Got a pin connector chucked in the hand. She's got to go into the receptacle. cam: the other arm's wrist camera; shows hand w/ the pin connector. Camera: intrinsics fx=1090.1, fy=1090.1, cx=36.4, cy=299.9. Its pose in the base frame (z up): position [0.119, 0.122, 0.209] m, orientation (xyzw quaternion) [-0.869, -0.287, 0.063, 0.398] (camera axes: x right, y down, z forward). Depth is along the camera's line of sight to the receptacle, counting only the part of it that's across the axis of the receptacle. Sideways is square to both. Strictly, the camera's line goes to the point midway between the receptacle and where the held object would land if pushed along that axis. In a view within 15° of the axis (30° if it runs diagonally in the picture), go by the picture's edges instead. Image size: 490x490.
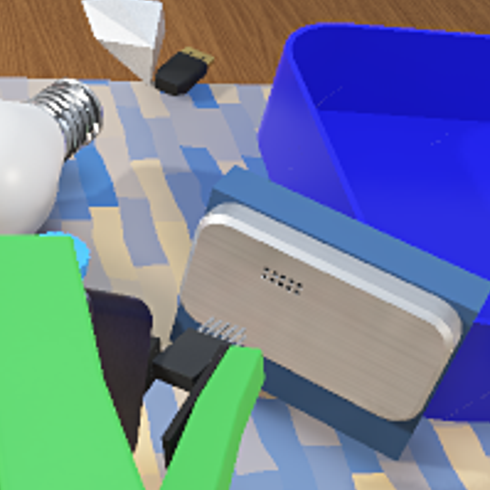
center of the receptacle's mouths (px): x=281, y=281
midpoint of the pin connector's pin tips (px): x=229, y=327
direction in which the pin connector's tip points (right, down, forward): [0.69, -0.53, 0.49]
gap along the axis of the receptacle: 26.2 mm
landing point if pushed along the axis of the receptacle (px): x=270, y=277
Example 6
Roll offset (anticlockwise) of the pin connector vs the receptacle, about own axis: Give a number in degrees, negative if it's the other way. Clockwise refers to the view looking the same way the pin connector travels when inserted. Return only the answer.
21
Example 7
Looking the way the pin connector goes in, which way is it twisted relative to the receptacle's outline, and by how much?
Counterclockwise, 21°
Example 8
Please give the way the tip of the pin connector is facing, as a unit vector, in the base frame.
[0.16, 0.98, 0.14]
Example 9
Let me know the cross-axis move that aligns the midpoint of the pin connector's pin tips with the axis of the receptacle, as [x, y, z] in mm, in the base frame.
[3.4, 0.0, 0.7]
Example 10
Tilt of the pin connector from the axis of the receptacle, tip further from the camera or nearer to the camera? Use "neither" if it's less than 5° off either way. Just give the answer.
nearer
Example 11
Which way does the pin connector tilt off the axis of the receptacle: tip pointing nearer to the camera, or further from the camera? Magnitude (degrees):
nearer, 10°
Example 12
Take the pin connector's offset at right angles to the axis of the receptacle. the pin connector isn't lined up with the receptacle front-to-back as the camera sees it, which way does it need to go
forward, toward the camera
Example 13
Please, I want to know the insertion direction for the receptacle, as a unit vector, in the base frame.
[0.00, 1.00, 0.00]
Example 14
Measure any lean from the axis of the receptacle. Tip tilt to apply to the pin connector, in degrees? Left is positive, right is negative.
+7°
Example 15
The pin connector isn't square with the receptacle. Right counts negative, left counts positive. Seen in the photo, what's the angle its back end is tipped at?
7°
